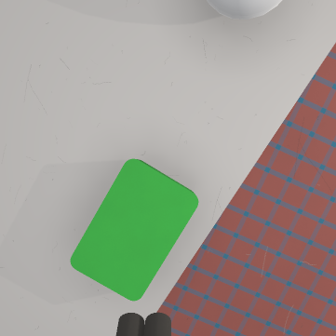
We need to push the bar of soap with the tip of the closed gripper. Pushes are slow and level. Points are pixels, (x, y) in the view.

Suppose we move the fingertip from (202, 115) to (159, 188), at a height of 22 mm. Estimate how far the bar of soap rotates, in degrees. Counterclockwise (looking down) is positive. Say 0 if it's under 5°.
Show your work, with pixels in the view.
In the view, it goes mostly down.
The center of mass is at (135, 228).
The push's line passes through the center of mass.
Pushing down, through the center of mass, slides it with almost no turn.
Answer: 0
